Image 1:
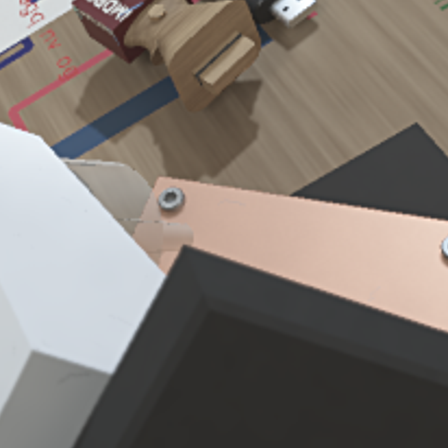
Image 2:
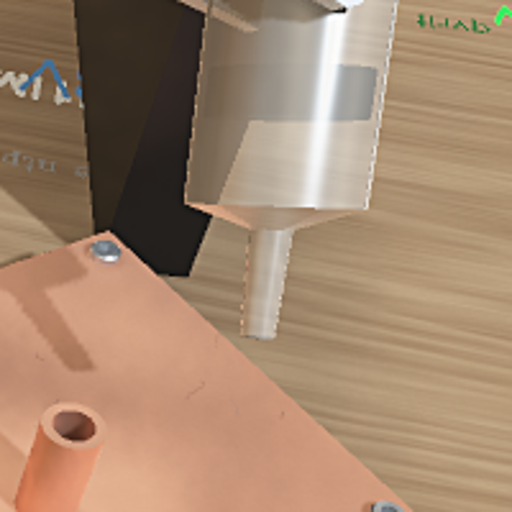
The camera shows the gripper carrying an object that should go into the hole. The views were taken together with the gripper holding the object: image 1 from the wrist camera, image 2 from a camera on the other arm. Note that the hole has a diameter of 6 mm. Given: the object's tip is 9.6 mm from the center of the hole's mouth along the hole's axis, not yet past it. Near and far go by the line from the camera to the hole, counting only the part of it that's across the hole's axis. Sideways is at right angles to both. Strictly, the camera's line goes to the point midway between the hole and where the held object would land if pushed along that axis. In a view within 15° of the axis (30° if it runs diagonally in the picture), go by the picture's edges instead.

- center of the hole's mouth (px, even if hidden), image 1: x=340, y=319
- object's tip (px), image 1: x=183, y=237
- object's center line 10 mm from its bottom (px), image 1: x=140, y=236
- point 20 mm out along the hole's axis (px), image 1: x=313, y=254
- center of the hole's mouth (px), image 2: x=74, y=425
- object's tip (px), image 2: x=257, y=337
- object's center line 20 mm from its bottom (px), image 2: x=276, y=184
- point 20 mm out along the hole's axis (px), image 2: x=113, y=314
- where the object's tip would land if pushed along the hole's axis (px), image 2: x=233, y=388
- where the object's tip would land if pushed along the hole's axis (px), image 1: x=200, y=266
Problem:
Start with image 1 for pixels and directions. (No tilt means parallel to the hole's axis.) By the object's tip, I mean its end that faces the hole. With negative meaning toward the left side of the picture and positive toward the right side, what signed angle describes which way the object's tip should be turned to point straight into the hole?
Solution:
-34°
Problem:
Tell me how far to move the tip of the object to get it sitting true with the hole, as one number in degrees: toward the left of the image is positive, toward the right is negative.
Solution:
34°
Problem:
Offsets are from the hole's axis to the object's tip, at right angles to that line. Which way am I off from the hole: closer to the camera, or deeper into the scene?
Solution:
Deeper into the scene.
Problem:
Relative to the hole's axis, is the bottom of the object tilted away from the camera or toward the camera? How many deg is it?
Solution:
14° away
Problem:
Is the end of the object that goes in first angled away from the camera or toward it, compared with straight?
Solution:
away
